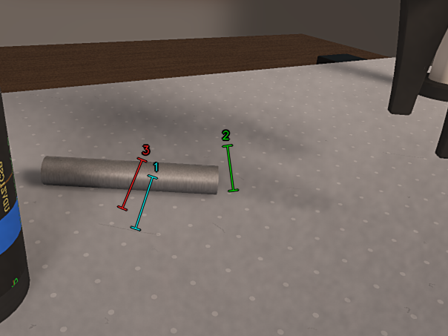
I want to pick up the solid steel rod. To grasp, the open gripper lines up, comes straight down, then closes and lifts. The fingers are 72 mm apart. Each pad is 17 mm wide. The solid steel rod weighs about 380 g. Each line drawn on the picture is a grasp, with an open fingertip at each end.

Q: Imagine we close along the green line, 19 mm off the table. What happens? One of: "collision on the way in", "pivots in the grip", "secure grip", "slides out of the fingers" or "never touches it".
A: never touches it
